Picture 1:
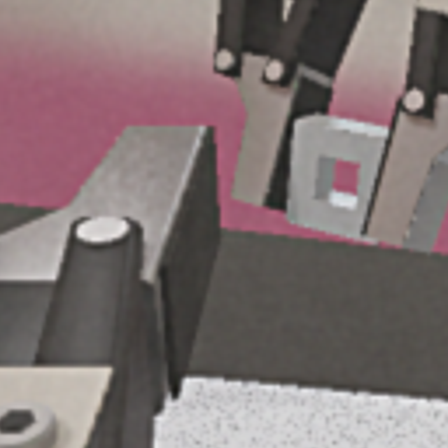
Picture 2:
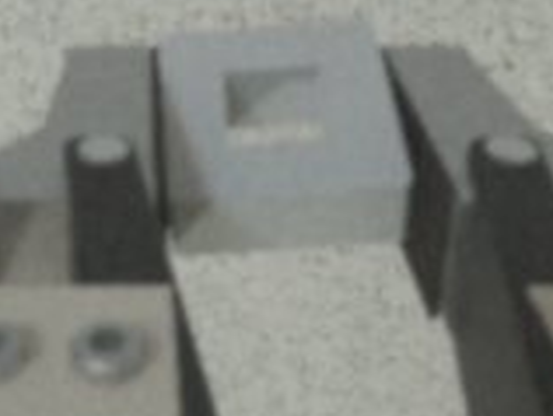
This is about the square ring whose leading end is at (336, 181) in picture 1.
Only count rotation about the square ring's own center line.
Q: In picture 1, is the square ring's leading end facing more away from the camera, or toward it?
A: toward
